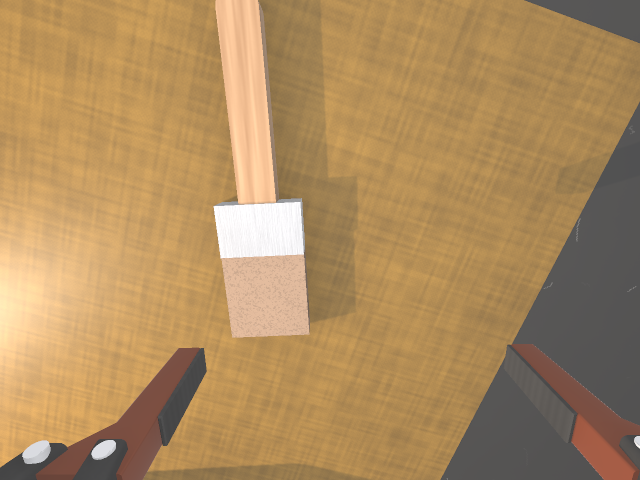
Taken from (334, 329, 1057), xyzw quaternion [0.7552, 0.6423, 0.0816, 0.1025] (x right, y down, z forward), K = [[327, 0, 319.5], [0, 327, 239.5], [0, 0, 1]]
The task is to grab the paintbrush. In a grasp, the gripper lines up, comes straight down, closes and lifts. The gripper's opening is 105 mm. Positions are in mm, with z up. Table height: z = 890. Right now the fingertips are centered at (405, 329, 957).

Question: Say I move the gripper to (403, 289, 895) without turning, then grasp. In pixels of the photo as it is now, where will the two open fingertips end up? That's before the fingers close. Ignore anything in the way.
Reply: (173, 296) and (367, 294)

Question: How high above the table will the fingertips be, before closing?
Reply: 5 mm

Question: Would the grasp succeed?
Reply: Yes
